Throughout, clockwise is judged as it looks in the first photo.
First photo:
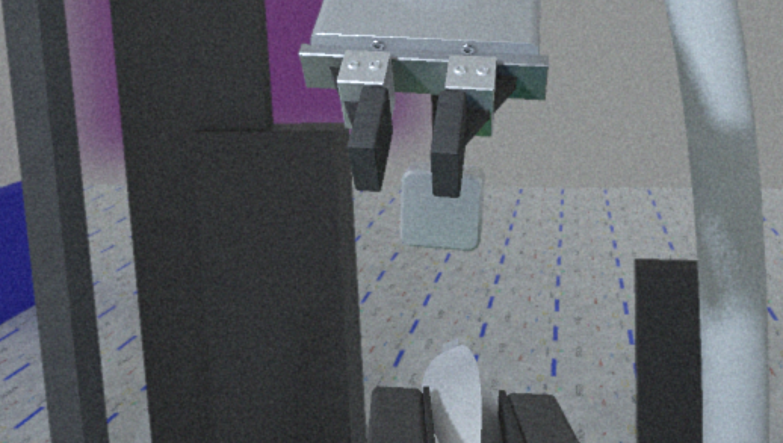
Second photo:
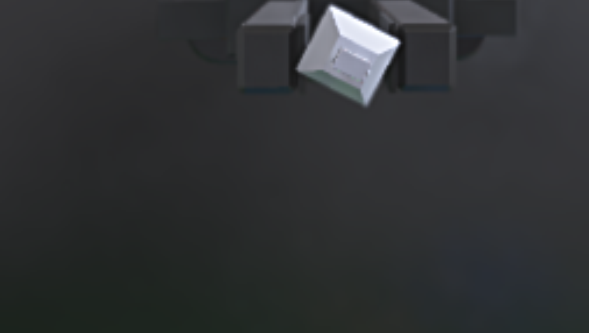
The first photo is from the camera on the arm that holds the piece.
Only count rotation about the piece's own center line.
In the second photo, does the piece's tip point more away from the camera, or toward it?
Toward

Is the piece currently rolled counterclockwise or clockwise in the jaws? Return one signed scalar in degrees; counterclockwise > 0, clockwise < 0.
28

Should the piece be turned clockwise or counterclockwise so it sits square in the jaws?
Clockwise
